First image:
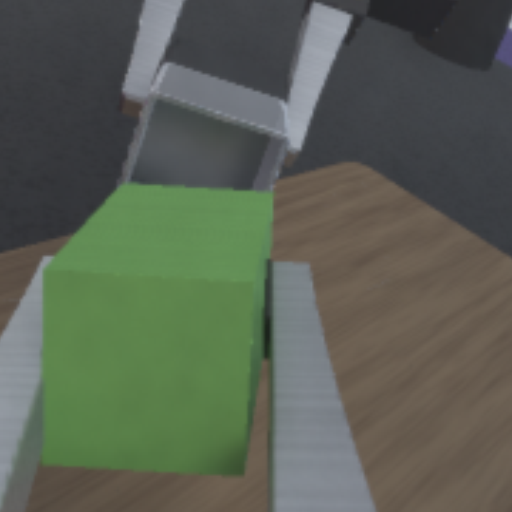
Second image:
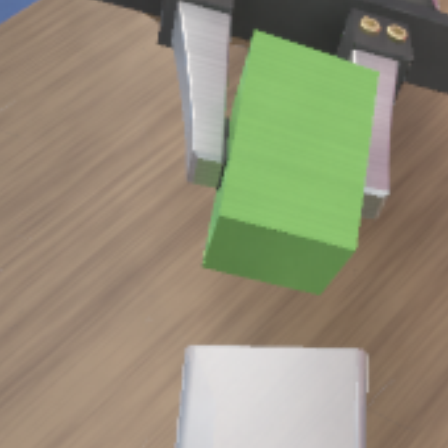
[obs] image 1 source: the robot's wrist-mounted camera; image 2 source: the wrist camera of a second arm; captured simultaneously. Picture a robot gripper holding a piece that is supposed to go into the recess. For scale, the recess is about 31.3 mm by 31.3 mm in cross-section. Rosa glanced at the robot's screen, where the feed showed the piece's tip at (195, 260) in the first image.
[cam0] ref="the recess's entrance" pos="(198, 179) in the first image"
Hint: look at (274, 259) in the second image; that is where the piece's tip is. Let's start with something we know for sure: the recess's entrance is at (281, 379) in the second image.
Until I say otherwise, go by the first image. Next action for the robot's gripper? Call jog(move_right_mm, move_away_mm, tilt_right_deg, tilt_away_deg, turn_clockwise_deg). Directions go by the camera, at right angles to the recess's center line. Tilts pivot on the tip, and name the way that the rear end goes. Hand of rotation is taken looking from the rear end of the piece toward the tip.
jog(-2.6, -4.2, 5, 6, 17)

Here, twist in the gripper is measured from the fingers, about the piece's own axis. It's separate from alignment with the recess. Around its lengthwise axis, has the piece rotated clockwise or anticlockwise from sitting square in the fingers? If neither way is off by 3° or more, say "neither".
neither
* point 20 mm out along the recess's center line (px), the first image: (190, 216)
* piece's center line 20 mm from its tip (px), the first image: (177, 300)
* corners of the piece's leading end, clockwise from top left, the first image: (122, 183), (273, 192), (266, 335), (118, 326)
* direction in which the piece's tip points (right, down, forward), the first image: [0.01, -0.14, 0.99]
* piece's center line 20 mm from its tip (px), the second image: (287, 182)
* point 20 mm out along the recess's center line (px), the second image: (285, 294)
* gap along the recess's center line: 30.9 mm
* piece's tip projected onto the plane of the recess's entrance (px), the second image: (267, 385)
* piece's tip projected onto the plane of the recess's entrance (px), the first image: (206, 198)

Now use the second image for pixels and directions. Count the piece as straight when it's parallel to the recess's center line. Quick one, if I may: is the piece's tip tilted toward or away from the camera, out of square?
Away

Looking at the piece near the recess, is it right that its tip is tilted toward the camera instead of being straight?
No
